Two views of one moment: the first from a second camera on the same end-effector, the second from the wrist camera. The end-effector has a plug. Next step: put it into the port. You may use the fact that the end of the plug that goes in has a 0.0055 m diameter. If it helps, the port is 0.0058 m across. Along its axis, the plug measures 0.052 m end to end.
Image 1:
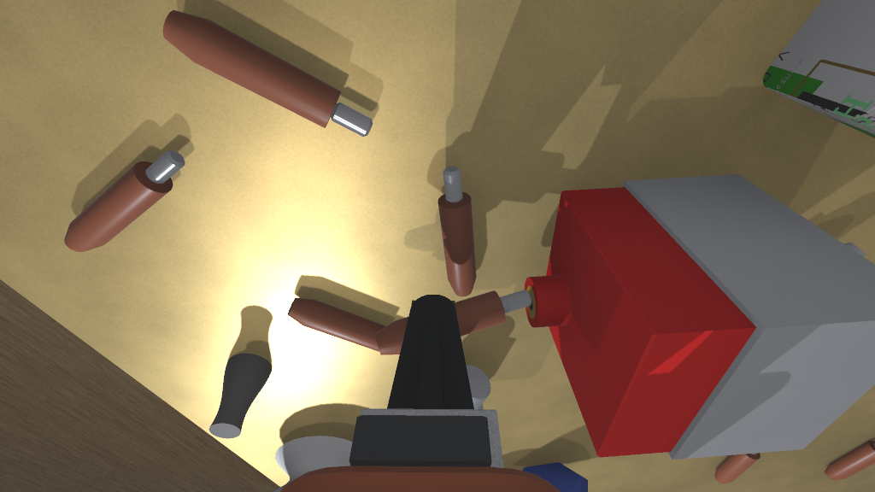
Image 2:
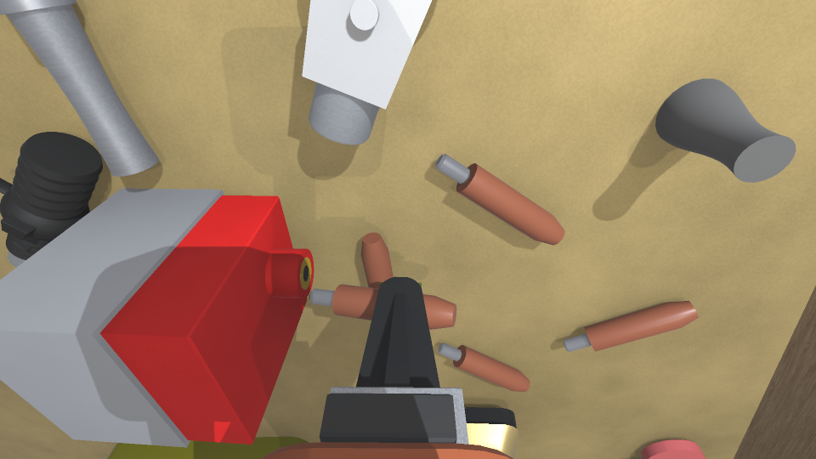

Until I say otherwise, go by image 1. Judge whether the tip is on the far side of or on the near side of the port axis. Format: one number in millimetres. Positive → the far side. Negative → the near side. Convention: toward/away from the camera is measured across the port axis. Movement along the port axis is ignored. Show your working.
Image 1: tip at (529, 296), port at (530, 302)
Image 2: tip at (312, 295), port at (305, 273)
Let g be the gap along the axis, d the offset away from image 1's camera, and s the offset downward in image 1
s ≈ -1.8 mm
In image 1 it looks 0.2 mm out along the axis: 0.97 g + 0.25 d = 0.2
In image 2 it looks 7.9 mm across the axis (down is positive): -1.0 d = 7.9
Solving: g = 2.2 mm, d = -7.9 mm
Answer: -7.9
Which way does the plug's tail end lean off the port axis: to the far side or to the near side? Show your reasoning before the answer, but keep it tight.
If it were straight, the plug would be seen about 76° from end-on
It's seen about 72° from end-on
Its tail end leans 76 - 72 = 4° to the near side, so its tip points to the far side
Answer: near side
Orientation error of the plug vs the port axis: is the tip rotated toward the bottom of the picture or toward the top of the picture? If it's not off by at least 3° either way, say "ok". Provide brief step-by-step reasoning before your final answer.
Tip at (529, 296)
50 mm back along its center line: (383, 342)
If it were straight, that would be at (379, 306)
The difference has a component of 35.3 px toward the bottom of the picture
At about 3.16 px/mm, that's 35.3 / 3.16 = 11.2 mm
Its tail end leans asin(11.2 / 50) = 13° that way, so its tip points toward the top of the picture
Answer: up
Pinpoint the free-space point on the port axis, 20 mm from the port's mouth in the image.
(474, 305)
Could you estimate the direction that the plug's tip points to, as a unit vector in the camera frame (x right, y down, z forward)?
[0.95, -0.27, 0.14]
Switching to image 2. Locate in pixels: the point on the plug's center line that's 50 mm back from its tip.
(449, 314)
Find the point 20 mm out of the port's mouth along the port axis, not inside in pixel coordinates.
(361, 275)
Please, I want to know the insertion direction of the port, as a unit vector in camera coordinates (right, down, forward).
[-1.00, -0.02, 0.08]
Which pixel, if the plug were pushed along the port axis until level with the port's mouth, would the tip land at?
(306, 295)
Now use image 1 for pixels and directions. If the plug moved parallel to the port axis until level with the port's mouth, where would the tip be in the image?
(536, 296)
